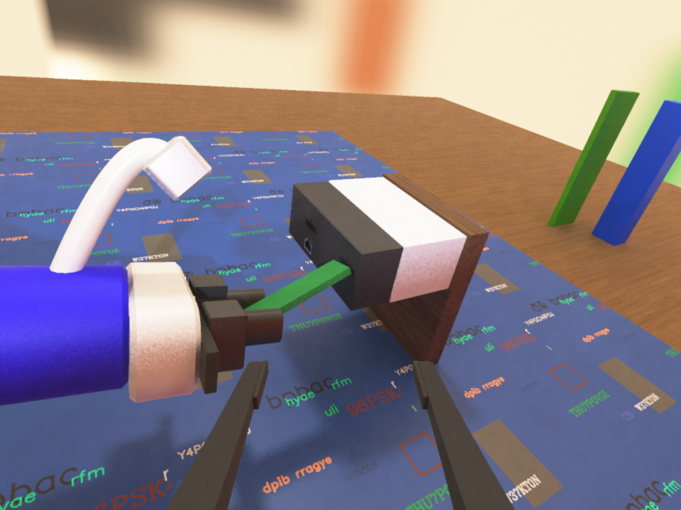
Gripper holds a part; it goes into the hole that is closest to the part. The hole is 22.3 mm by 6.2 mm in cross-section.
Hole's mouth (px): (346, 266)
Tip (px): (342, 266)
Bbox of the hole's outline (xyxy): [338, 254, 354, 277]
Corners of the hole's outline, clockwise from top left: (339, 254), (354, 271), (352, 277), (338, 261)
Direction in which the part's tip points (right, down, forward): [0.79, -0.44, 0.42]
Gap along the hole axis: 3 mm
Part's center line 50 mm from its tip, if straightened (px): (278, 277)
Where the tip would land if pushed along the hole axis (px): (346, 265)

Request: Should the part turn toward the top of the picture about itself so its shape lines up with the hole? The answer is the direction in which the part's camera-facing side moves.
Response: No

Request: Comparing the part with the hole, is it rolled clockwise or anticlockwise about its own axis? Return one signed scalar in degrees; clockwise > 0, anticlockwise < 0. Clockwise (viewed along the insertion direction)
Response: -16

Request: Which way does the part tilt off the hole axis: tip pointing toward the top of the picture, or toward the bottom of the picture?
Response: Up

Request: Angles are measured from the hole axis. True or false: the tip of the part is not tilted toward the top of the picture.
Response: False

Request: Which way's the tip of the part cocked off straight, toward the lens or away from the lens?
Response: Toward

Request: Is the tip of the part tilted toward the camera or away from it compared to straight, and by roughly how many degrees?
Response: Toward the camera, 3°
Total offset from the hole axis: 0 mm
